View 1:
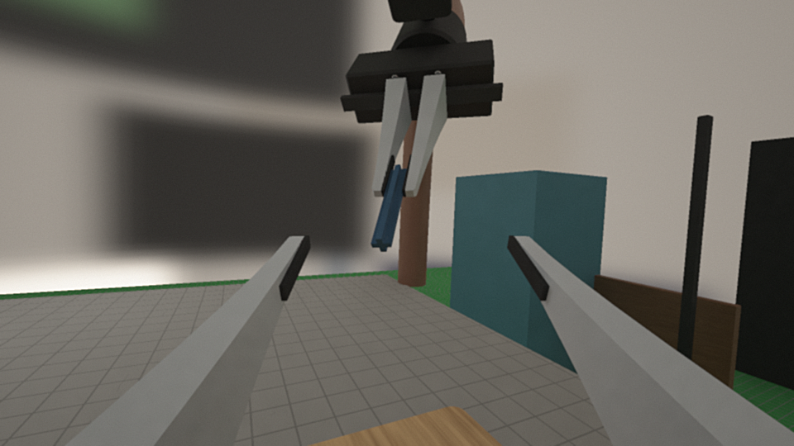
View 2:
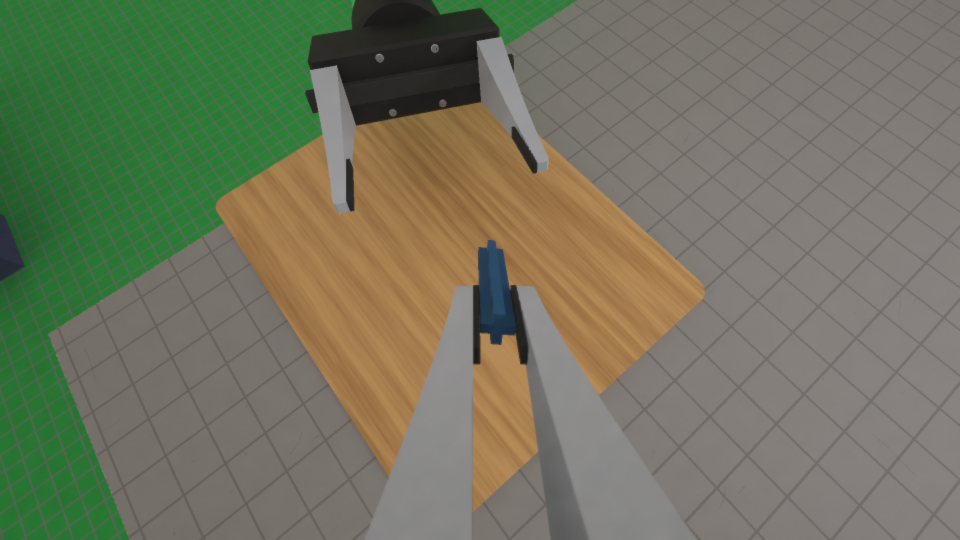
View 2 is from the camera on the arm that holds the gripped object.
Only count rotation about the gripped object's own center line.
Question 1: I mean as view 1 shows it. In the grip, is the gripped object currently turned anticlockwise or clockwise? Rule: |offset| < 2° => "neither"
Anticlockwise
